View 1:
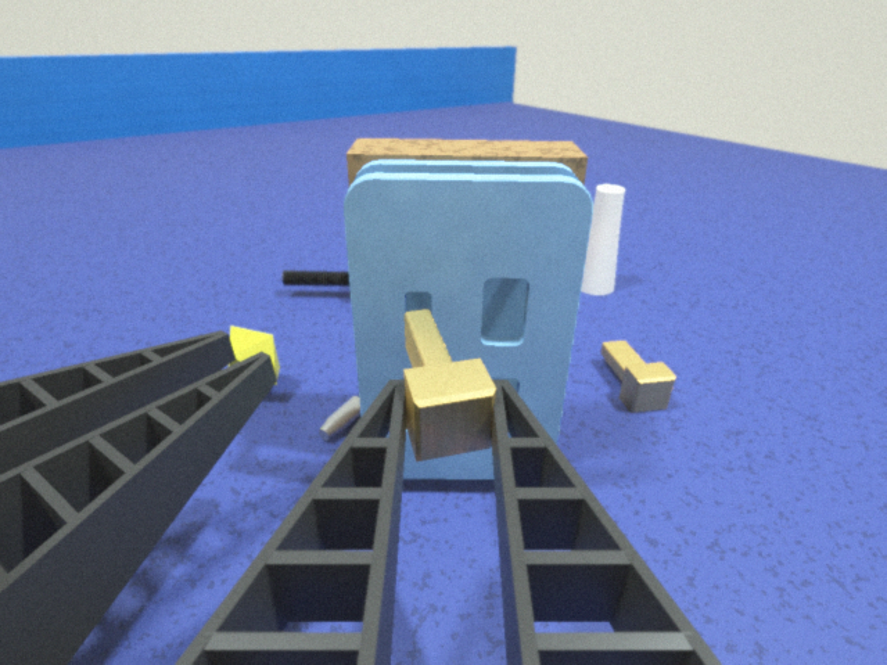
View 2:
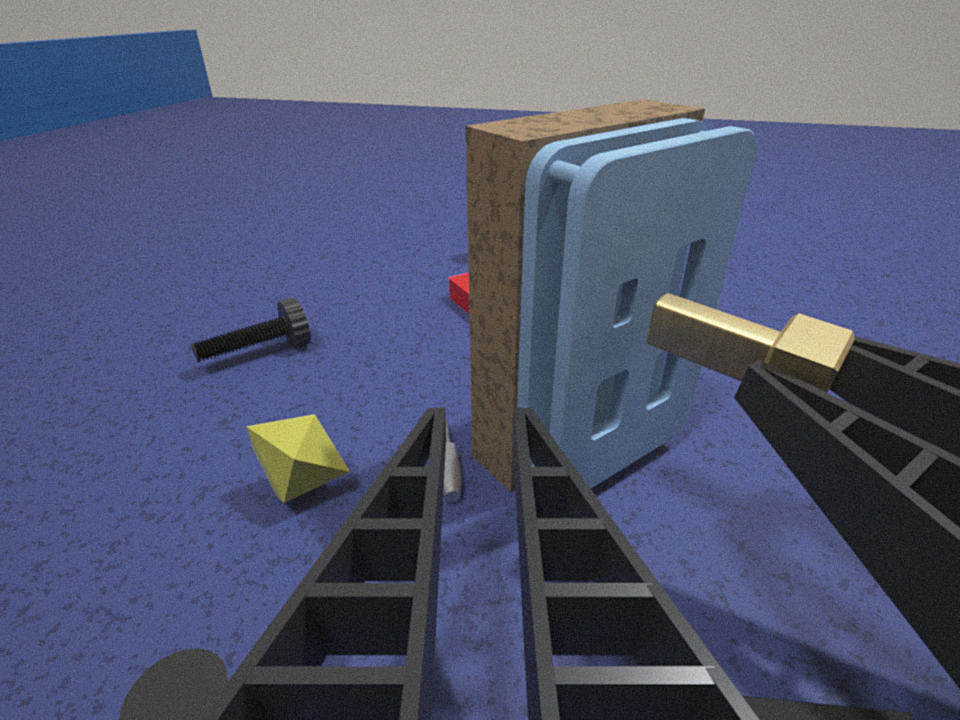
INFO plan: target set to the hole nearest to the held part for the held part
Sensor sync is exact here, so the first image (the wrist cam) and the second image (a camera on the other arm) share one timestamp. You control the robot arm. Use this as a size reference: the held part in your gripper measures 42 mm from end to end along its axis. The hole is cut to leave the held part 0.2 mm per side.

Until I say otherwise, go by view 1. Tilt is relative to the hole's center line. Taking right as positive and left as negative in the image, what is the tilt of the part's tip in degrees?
-15°
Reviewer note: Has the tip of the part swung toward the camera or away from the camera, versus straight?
The tip has swung 2° toward the camera.
